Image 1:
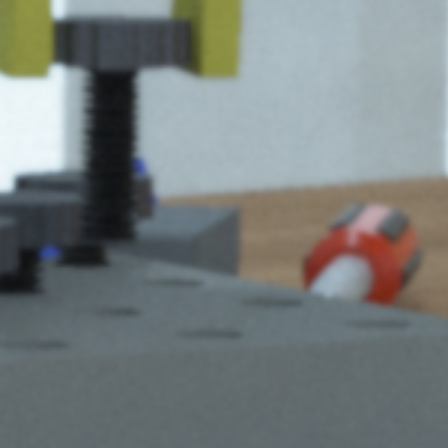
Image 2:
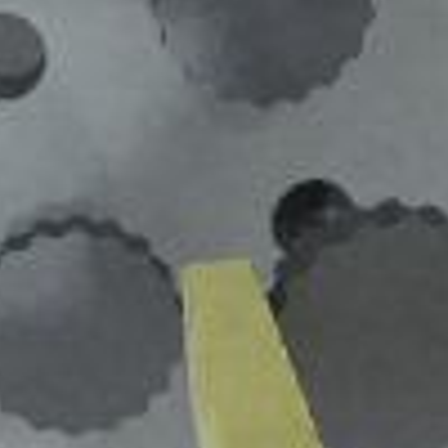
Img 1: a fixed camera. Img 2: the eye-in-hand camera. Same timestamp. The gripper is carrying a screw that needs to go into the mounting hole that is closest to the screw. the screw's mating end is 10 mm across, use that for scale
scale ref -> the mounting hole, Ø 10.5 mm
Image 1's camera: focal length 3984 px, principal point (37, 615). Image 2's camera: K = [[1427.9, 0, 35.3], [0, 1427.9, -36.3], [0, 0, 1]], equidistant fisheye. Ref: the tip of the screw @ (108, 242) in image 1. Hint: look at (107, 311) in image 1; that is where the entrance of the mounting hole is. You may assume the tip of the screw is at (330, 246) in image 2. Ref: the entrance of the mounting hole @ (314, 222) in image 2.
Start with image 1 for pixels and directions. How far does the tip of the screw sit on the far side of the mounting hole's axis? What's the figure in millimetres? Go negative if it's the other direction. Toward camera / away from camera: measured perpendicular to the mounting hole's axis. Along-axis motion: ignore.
0
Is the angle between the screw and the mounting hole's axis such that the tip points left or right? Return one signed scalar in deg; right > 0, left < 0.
0
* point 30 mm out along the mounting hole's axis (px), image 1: (110, 117)
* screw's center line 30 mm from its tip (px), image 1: (111, 47)
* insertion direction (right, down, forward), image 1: [-0.01, 0.98, 0.20]
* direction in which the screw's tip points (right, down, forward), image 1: [-0.01, 0.98, 0.19]
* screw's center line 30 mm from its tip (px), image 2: (389, 331)
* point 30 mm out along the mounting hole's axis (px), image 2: (365, 298)
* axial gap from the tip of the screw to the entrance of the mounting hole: 11 mm
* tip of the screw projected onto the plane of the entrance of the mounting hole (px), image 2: (313, 222)
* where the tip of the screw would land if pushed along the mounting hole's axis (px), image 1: (107, 311)
